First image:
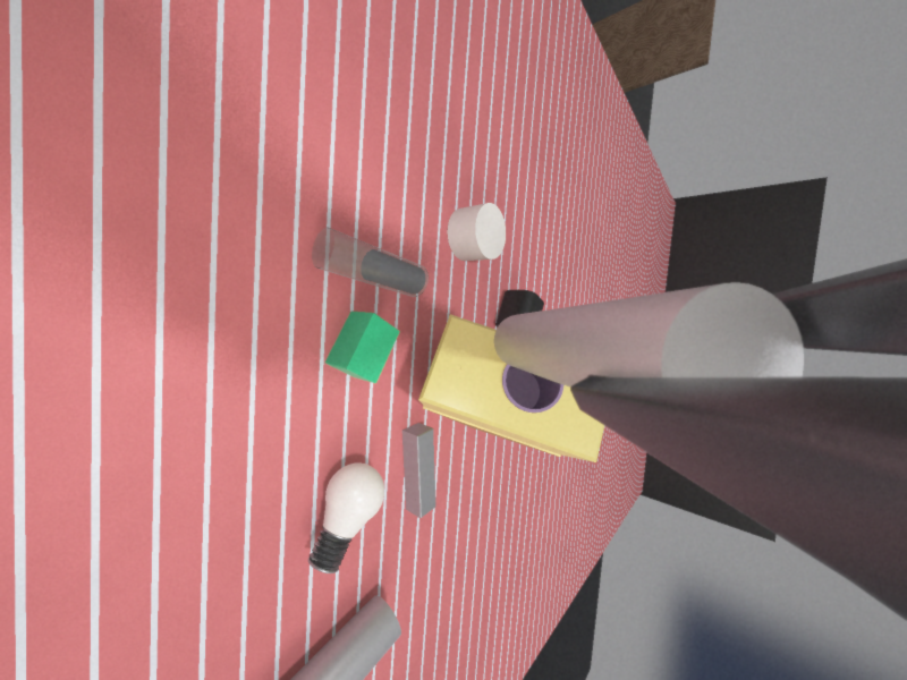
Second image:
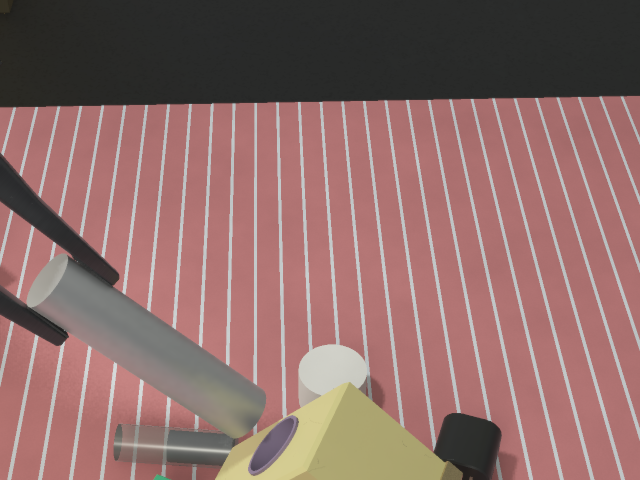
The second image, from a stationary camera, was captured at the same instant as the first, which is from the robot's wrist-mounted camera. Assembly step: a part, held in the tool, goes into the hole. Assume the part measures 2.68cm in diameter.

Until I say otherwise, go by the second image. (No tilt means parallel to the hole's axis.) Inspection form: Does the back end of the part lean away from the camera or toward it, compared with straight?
The back end leans 16.5° toward the camera.

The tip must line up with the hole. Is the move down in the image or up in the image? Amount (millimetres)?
Down, 3.6 mm

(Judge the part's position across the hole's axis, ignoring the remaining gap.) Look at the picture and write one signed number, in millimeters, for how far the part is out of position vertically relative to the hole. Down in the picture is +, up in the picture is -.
-3.6 mm

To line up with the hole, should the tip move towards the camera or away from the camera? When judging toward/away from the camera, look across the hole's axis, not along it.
Towards

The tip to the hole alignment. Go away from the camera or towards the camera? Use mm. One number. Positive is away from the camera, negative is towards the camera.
-20.5
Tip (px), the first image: (519, 340)
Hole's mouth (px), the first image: (533, 381)
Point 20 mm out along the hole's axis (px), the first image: (543, 375)
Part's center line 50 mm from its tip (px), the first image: (562, 345)
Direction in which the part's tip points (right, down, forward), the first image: [-0.12, -0.03, 0.99]
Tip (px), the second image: (245, 412)
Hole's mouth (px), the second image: (272, 444)
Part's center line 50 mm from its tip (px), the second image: (166, 359)
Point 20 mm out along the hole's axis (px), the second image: (239, 417)
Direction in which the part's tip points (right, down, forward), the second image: [0.68, 0.55, 0.48]
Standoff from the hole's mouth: 13.4 mm
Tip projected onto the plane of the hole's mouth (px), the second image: (267, 430)
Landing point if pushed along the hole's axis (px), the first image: (514, 347)
